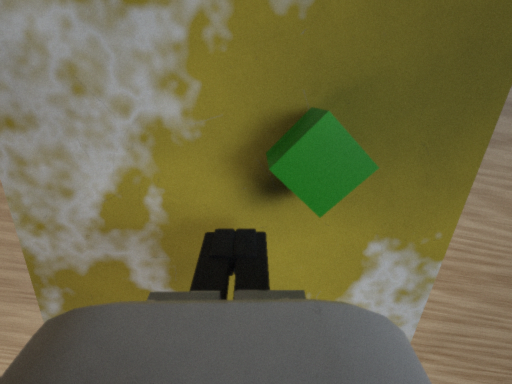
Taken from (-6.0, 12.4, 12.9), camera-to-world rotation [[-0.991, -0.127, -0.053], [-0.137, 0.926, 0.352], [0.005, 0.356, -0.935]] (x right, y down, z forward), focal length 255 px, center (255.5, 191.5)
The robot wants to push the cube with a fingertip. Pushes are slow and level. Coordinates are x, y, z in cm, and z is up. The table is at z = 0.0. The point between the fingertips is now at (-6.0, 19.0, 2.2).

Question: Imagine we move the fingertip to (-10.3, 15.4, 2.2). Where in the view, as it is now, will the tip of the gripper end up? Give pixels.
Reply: (340, 179)

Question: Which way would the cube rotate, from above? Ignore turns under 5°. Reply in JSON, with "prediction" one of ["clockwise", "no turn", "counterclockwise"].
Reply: {"prediction": "counterclockwise"}
